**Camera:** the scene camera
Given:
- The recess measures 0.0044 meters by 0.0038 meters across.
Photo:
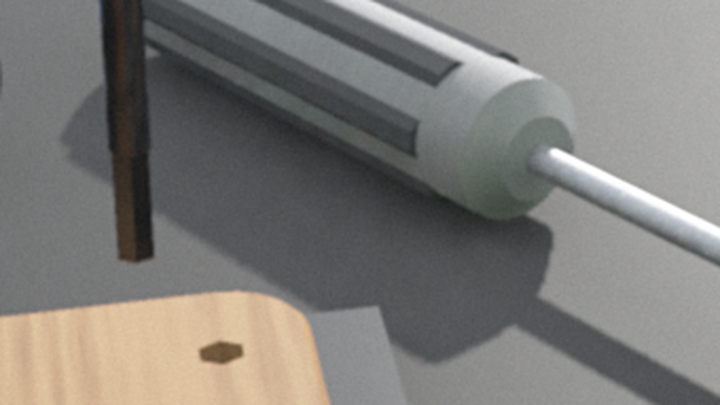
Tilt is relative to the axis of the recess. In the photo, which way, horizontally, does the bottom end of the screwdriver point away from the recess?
Left
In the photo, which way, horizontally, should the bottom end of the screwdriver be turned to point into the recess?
Right
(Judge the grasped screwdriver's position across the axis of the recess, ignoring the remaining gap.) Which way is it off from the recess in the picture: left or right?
Left
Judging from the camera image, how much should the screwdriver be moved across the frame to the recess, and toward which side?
6 mm toward the right
